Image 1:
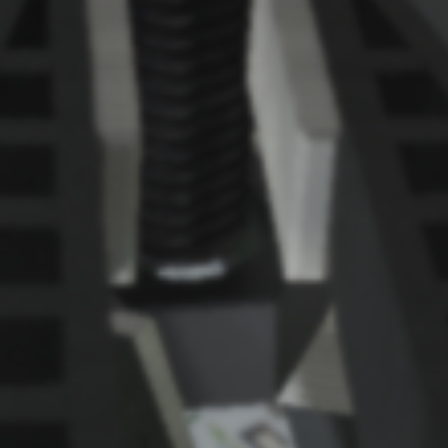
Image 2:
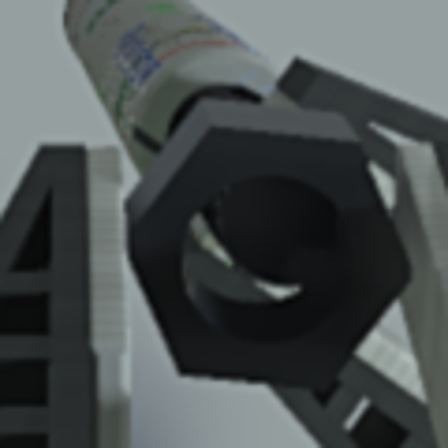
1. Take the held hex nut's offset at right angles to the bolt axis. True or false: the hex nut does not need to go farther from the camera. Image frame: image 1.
True

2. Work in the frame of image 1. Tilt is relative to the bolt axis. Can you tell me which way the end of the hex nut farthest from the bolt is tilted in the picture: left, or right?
Right

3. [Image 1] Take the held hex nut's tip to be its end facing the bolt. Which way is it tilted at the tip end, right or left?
left

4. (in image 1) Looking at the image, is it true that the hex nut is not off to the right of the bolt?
No

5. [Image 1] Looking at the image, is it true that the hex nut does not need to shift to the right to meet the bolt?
Yes

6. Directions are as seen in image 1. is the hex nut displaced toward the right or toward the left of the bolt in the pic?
toward the right
